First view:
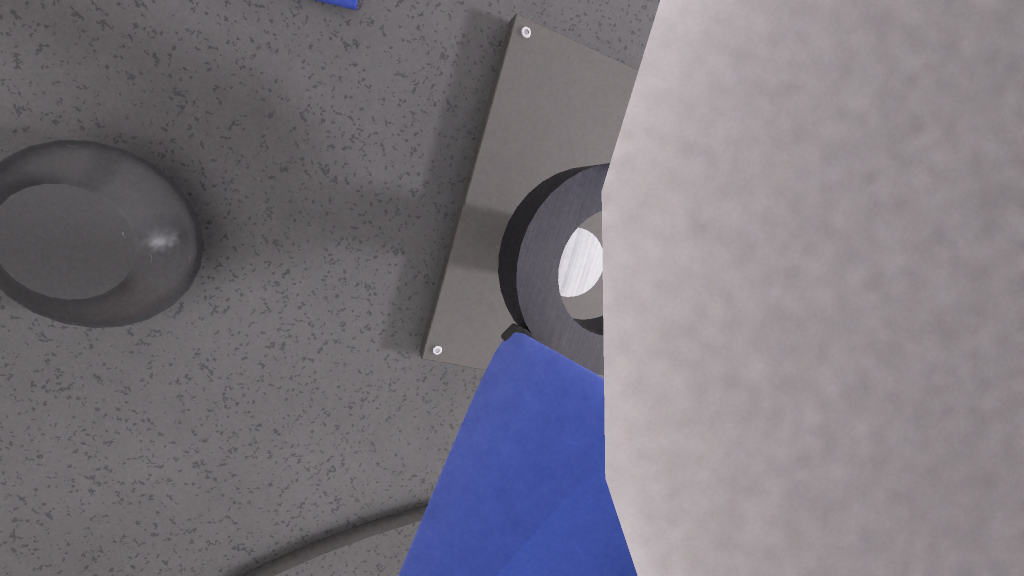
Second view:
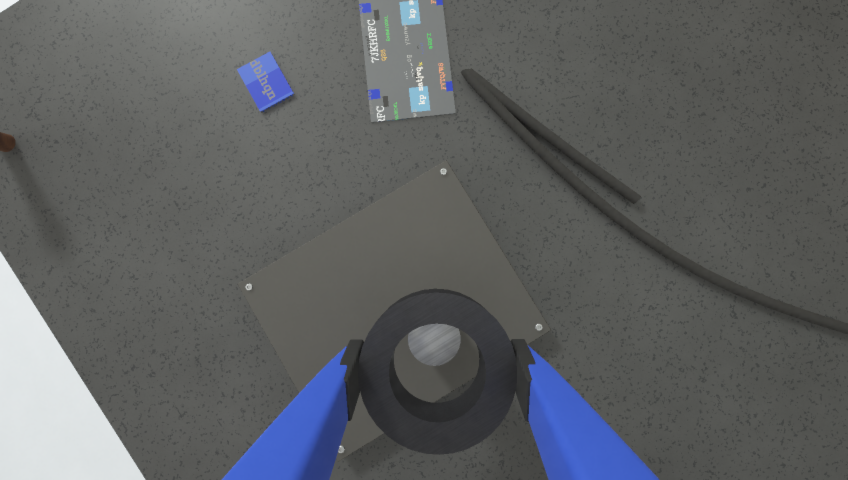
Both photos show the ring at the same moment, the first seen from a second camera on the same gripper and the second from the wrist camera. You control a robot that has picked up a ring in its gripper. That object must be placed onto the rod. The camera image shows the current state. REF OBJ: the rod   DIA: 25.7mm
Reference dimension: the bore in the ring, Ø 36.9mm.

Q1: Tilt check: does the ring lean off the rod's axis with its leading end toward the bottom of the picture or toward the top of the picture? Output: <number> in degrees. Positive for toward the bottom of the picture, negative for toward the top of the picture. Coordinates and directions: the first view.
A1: 1.2
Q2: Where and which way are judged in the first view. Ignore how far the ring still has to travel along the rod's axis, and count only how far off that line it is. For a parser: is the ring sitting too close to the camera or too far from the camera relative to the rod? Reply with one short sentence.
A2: It is too close to the camera.
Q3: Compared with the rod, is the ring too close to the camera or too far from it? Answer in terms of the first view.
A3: Too close
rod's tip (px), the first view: (572, 262)
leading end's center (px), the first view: (589, 263)
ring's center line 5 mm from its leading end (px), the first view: (596, 265)
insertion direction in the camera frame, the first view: [-0.29, -0.21, 0.94]
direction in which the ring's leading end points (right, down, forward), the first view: [-0.29, -0.19, 0.94]
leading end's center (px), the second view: (436, 359)
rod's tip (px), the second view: (434, 338)
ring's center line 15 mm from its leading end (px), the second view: (437, 369)
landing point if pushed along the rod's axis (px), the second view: (435, 348)
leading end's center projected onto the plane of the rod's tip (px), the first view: (564, 254)
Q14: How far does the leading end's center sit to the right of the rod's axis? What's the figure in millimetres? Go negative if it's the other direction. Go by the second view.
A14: 0.4
